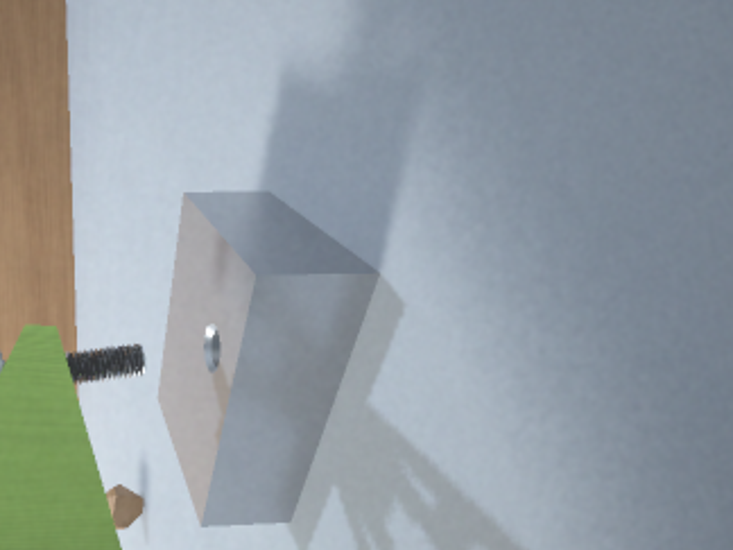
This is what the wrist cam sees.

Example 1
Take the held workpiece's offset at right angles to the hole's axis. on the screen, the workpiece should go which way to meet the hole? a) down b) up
b
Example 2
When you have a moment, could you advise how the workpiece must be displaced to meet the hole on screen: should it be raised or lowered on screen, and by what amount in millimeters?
Raised, 1.6 mm
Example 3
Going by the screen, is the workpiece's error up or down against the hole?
The error is down on the screen.
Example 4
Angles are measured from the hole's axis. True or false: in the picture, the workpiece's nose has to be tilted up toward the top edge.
False
